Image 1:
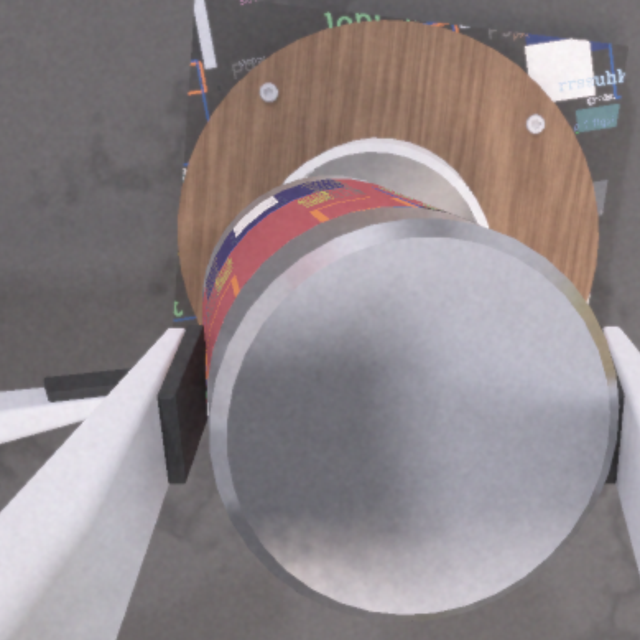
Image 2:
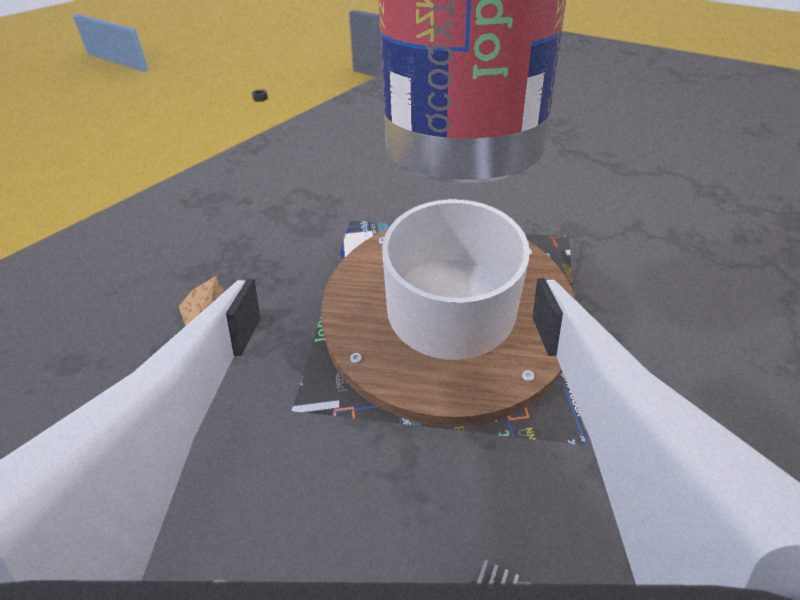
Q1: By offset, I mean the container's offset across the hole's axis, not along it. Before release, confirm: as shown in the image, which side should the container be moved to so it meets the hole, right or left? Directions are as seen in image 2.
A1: Left
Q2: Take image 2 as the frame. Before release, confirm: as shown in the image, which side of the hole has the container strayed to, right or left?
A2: Right
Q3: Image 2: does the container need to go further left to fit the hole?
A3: yes
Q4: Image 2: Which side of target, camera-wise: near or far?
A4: Near.
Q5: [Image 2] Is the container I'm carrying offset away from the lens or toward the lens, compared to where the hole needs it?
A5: It's offset toward the lens.
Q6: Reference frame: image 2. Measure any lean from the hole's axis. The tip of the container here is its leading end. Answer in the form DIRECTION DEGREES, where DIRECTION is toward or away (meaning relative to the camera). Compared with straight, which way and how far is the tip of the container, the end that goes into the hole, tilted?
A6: toward 11.4
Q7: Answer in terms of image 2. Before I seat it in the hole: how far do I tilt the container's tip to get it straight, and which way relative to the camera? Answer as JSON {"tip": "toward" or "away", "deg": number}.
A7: {"tip": "away", "deg": 11.4}
